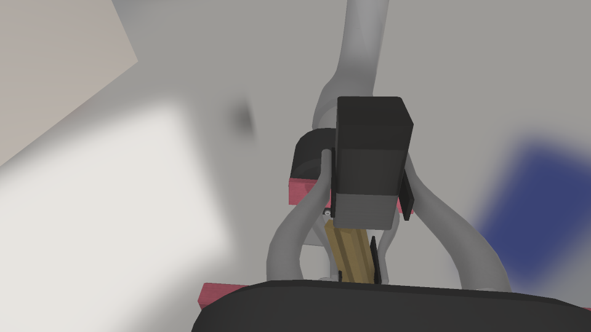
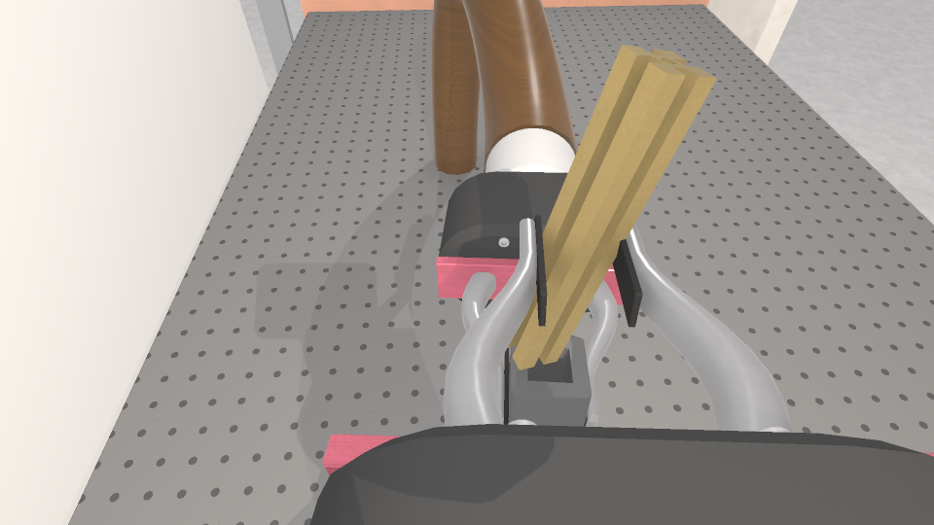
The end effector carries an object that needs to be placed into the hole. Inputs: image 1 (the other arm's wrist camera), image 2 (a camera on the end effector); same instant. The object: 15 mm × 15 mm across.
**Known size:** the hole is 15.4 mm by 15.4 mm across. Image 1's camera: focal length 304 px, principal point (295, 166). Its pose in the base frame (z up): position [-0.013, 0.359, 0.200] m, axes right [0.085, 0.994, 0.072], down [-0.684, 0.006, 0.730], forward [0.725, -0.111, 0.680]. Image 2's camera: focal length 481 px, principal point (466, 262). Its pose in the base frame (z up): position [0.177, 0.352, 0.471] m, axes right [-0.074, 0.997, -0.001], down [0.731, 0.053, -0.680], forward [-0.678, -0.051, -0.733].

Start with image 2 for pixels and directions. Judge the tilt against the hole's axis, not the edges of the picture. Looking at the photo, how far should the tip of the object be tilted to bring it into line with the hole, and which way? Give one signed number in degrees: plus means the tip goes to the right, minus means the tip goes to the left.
14°

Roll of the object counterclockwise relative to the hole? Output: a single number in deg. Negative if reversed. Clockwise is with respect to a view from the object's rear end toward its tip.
28

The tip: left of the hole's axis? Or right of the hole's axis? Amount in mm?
7.8 mm left

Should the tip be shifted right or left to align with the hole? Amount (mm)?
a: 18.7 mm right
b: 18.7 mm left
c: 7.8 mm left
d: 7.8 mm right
d

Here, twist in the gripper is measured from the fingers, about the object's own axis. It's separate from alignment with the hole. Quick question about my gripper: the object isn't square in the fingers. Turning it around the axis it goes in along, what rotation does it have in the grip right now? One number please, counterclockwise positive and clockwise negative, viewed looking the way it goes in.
28°

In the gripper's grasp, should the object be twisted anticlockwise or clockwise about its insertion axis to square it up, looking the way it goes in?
Clockwise
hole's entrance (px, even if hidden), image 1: (360, 209)
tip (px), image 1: (343, 219)
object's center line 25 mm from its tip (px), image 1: (351, 250)
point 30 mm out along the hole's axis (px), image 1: (355, 248)
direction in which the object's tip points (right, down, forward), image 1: [-0.27, -0.79, -0.54]
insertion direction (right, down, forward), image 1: [-0.03, -0.81, -0.58]
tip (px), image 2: (528, 348)
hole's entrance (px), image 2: (549, 364)
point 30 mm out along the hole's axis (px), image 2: (557, 303)
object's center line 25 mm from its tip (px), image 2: (552, 298)
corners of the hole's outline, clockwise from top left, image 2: (526, 346), (569, 348), (573, 383), (527, 380)
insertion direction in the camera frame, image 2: [0.02, 0.77, 0.63]
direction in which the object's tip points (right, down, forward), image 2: [-0.22, 0.74, 0.64]
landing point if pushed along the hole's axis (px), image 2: (526, 363)
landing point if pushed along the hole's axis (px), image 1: (344, 208)

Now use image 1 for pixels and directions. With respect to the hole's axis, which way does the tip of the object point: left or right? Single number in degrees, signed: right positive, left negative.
-14

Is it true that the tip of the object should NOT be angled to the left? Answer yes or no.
yes
